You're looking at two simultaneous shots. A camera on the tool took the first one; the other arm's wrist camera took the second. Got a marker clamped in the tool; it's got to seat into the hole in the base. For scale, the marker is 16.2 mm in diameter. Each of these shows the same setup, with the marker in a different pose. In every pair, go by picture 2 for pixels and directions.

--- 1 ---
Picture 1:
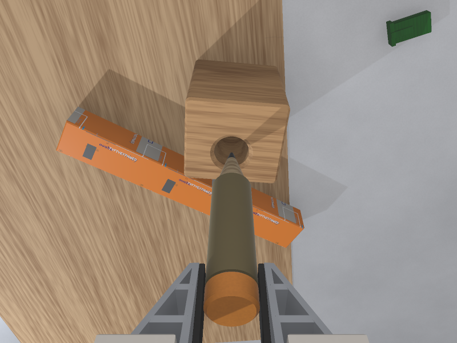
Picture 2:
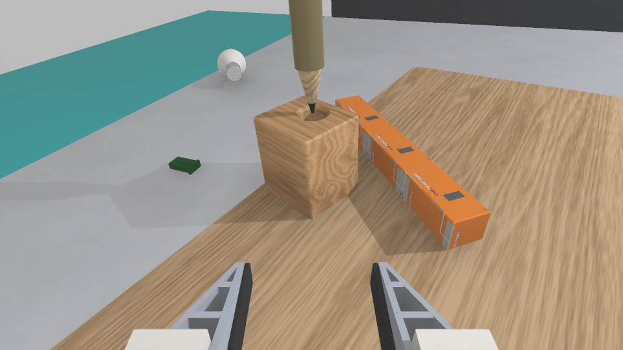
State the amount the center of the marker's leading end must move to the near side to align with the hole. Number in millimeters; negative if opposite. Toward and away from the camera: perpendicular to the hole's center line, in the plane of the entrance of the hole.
0.0
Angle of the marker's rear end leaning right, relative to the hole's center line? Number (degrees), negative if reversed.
0
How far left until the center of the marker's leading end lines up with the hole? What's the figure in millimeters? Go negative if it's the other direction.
0.0

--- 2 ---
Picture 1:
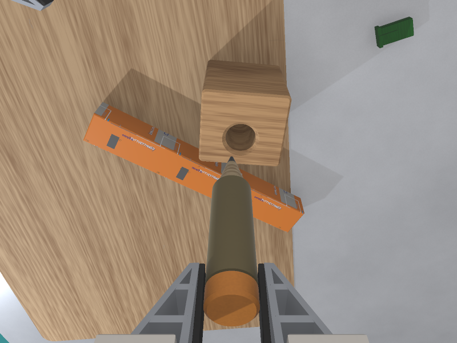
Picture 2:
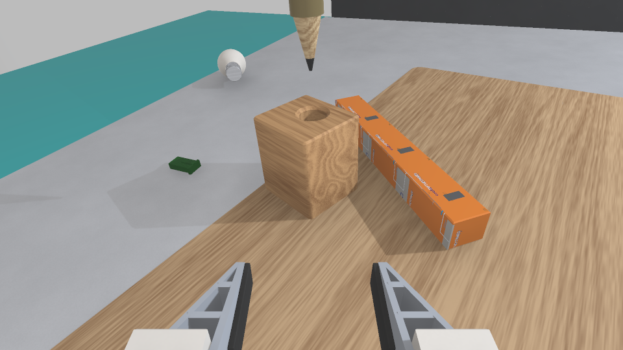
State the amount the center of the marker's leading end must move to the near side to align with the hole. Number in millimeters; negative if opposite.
-6.7
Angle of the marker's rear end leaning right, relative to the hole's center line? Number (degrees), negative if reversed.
0
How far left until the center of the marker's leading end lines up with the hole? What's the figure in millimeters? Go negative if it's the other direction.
0.5

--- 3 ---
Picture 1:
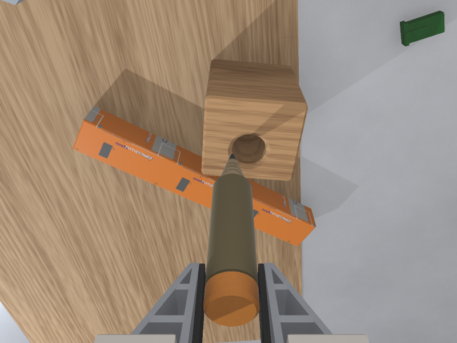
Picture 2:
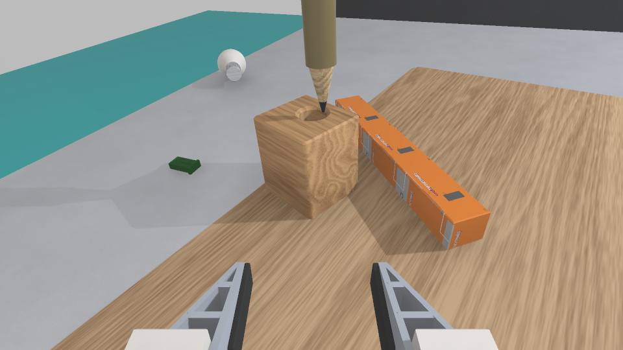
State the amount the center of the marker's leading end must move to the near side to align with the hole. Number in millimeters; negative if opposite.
-5.2
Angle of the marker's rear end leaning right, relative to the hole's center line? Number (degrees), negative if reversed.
0
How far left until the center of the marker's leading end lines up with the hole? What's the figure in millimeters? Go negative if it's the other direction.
6.2
